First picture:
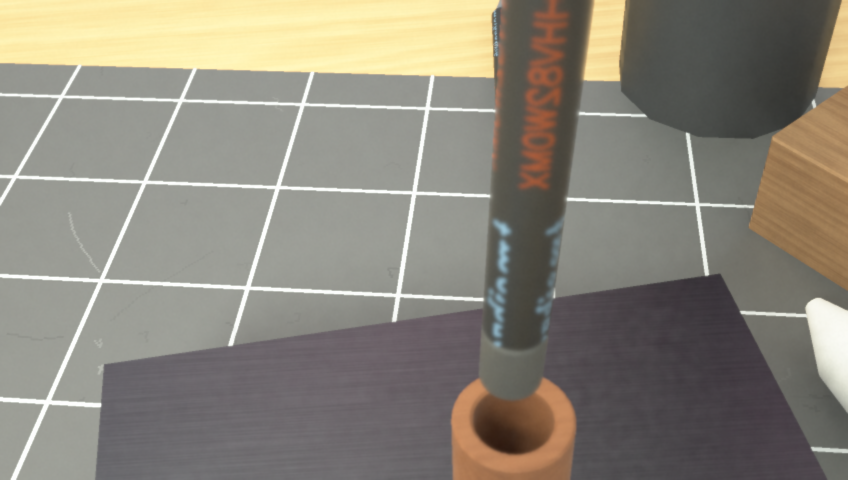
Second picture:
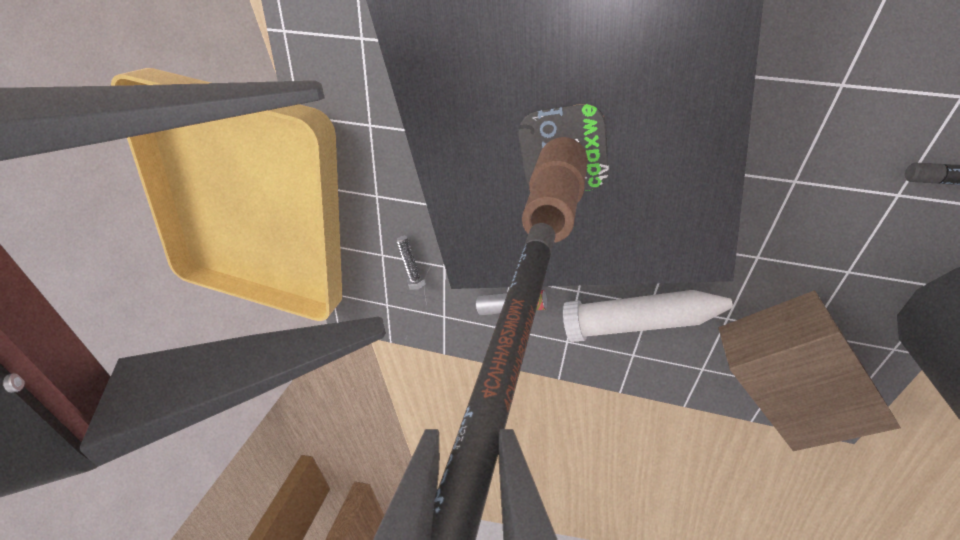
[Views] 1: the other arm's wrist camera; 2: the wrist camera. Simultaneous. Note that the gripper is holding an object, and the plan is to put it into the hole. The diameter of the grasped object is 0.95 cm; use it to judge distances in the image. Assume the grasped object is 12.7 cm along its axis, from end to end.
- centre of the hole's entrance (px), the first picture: (513,418)
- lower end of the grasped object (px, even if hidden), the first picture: (510,378)
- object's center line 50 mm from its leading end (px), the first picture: (536,119)
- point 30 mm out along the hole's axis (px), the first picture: (519,289)
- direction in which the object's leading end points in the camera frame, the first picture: [0.00, 0.69, 0.72]
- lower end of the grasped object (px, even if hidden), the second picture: (542,233)
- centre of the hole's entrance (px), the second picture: (547,221)
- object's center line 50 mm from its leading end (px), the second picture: (513,327)
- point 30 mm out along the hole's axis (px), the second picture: (536,264)
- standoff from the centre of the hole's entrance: 10.8 mm
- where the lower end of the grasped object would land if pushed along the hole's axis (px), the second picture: (546,219)
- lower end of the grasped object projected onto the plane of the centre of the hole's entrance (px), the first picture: (508,420)
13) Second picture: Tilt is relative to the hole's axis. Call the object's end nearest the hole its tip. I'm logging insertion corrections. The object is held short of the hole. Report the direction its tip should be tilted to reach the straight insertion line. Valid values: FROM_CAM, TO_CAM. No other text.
FROM_CAM
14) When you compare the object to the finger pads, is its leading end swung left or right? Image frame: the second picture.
right
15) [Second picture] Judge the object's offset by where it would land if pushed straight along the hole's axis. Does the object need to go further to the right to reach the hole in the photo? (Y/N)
Y
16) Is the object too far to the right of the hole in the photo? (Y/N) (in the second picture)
N
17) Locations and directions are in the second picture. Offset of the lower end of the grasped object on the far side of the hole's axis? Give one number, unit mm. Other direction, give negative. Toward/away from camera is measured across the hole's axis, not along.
-0.7
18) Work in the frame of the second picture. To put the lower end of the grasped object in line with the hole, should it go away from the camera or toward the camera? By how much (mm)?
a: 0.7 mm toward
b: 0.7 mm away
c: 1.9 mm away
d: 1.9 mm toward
b
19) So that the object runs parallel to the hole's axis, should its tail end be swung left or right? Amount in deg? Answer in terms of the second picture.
right, 1 degree
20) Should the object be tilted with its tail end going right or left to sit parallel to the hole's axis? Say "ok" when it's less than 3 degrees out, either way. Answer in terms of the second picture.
ok
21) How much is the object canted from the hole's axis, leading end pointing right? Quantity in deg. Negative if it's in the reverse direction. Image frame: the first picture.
-2
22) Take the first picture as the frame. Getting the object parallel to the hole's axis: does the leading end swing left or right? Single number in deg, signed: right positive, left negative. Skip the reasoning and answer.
2
